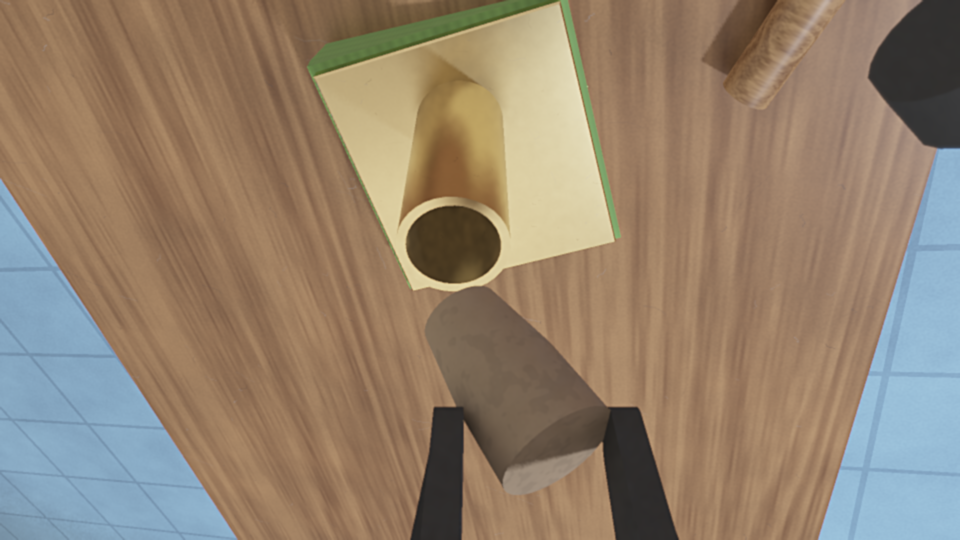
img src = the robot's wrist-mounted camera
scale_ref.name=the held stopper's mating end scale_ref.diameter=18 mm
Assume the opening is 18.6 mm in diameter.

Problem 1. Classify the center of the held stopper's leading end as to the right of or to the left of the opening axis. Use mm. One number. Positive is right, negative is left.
+1.9

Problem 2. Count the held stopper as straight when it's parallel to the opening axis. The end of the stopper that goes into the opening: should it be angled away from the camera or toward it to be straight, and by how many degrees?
Away from the camera, 8°

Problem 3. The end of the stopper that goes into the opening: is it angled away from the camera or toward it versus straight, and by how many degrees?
Toward the camera, 8°

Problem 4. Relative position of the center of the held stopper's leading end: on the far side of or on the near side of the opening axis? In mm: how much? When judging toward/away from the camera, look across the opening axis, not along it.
0.3 mm to the near side

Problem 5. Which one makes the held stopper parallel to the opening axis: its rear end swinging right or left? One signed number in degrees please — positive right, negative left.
-30
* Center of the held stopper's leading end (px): (461, 316)
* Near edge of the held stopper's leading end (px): (465, 287)
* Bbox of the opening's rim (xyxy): [405, 205, 501, 283]
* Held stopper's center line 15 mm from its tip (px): (507, 381)
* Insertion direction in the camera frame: [0.00, -0.60, 0.80]
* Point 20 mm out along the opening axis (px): (449, 313)
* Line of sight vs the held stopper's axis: 56 degrees
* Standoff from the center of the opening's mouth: 21.0 mm
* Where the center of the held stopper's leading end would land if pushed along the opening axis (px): (463, 245)
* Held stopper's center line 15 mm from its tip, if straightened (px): (459, 381)
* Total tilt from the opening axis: 31 degrees
